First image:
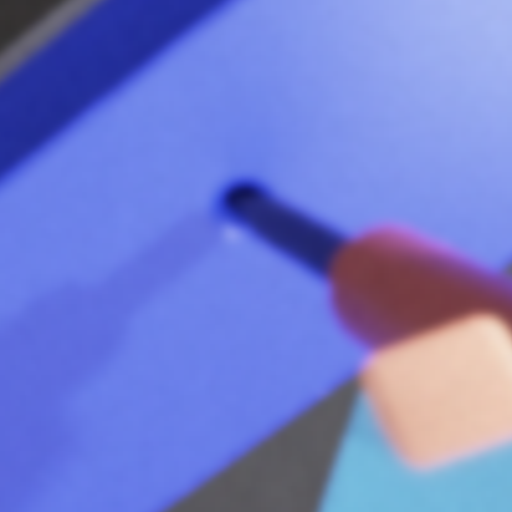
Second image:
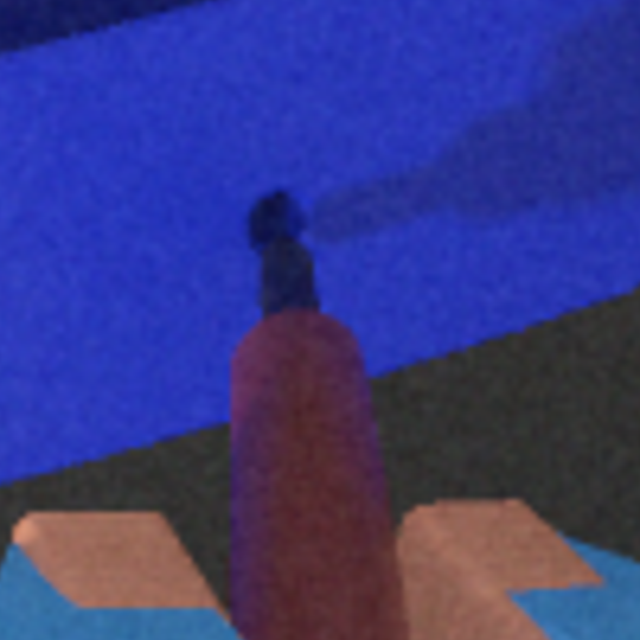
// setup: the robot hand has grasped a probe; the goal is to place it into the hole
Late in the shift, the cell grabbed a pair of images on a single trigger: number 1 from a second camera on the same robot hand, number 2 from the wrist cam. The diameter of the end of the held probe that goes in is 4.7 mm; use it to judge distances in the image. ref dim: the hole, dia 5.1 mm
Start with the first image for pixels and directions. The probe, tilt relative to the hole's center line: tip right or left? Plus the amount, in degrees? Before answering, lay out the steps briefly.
Tip at (241, 202)
30 mm back along its center line: (394, 291)
If it were straight, that would be at (295, 371)
The difference has a component of 119.4 px right
At about 13.15 px/mm, that's 119.4 / 13.15 = 9.1 mm
Its rear end leans asin(9.1 / 30) = 18° that way, so its tip points left
Answer: Left, 18°
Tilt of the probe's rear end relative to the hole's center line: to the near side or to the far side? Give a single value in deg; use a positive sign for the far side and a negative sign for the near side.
-7
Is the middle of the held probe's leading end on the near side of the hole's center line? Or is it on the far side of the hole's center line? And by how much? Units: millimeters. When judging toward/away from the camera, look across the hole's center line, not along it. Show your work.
The first image: tip at (241, 202), hole at (244, 209)
The second image: tip at (281, 235), hole at (282, 224)
Let g be the gap along the axis, d the offset away from the first image's camera, and s the offset to the right in the first image
s ≈ -0.1 mm
In the first image it looks -0.7 mm out along the axis: 0.44 g + 0.9 d = -0.7
In the second image it looks 0.6 mm out along the axis: 0.46 g - 0.39 d - 0.8 s = 0.6
Solving: g = 0.3 mm, d = -0.9 mm
Answer: Near side, 0.9 mm
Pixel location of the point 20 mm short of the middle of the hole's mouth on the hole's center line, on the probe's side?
(278, 314)
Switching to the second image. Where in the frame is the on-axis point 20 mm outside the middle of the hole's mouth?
(374, 297)
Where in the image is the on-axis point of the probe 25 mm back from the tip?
(295, 352)
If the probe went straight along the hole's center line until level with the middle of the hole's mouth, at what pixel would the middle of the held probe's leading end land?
(280, 234)
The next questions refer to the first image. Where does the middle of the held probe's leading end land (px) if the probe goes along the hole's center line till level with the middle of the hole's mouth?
(240, 201)
